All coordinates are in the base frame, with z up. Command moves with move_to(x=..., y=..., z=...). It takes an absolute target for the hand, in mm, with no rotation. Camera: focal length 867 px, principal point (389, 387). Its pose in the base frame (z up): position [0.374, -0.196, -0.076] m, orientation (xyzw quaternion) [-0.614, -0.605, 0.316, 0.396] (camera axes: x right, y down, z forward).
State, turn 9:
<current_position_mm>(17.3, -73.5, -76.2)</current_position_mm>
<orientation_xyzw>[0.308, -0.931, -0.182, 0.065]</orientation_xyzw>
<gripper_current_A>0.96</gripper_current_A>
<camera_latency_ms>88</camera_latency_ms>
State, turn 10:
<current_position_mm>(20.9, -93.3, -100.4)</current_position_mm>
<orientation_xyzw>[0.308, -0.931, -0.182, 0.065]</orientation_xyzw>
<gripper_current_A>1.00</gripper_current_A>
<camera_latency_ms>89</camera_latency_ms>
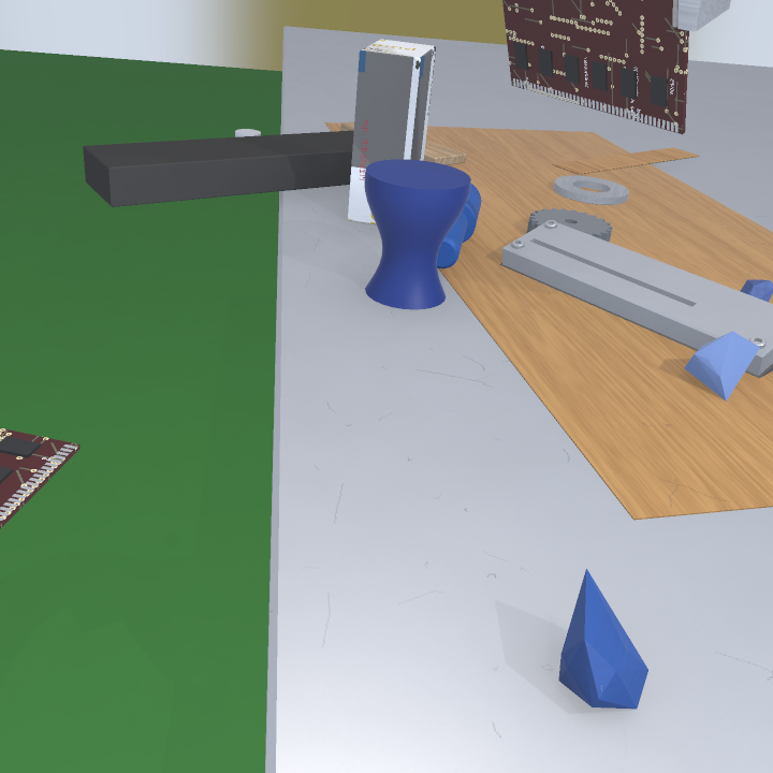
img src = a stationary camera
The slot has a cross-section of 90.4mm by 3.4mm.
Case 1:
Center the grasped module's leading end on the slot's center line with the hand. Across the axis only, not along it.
move_to(x=28.5, y=-83.9, z=-99.7)
